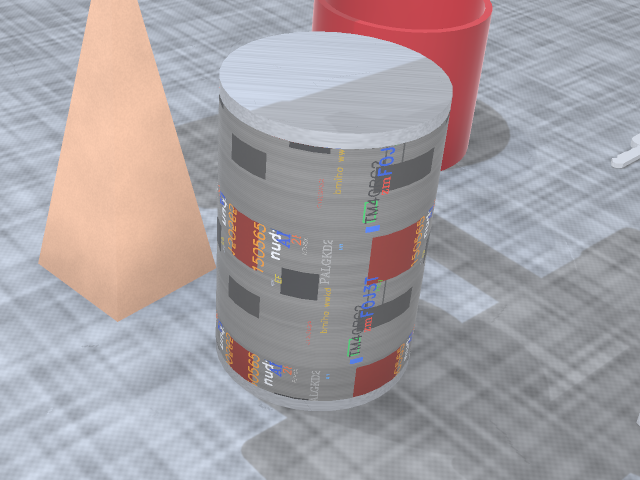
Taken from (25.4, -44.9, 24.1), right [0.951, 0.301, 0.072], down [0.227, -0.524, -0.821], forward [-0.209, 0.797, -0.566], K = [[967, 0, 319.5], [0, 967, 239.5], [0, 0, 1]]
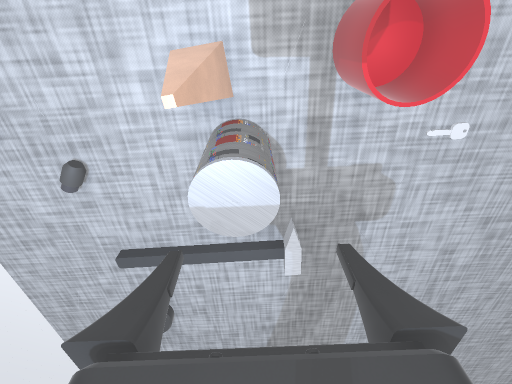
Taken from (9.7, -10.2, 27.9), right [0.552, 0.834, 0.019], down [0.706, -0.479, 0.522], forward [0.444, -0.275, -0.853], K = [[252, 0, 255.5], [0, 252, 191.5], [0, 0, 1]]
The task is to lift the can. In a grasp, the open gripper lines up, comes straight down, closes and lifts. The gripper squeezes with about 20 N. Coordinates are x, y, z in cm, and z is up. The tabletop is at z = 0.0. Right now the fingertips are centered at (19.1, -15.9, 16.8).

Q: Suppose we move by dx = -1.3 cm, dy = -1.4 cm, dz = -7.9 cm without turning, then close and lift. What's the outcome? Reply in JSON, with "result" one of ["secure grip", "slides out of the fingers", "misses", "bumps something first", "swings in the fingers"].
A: {"result": "secure grip"}

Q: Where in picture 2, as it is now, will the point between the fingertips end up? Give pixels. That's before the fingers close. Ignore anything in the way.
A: (235, 182)

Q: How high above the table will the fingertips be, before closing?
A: 8.9 cm
